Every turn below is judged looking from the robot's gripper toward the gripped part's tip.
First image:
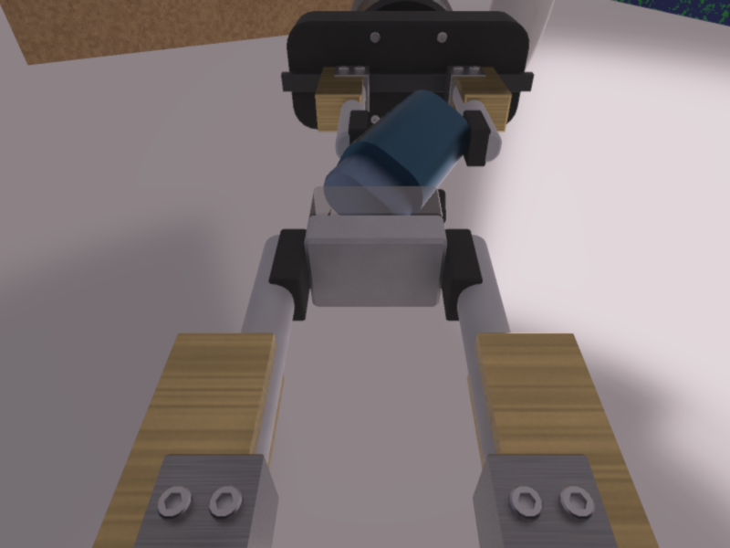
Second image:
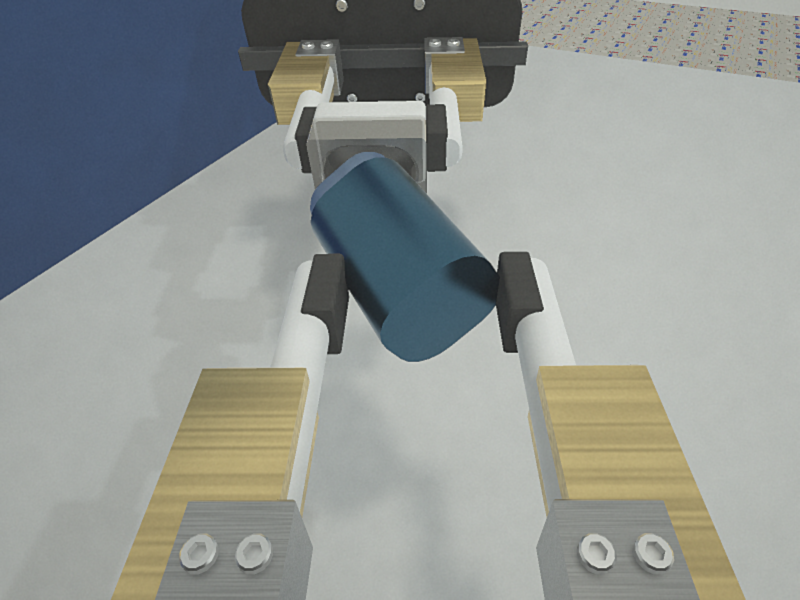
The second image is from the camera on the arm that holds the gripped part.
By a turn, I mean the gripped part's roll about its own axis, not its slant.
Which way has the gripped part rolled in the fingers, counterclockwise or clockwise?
Counterclockwise
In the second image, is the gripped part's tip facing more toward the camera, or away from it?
Away
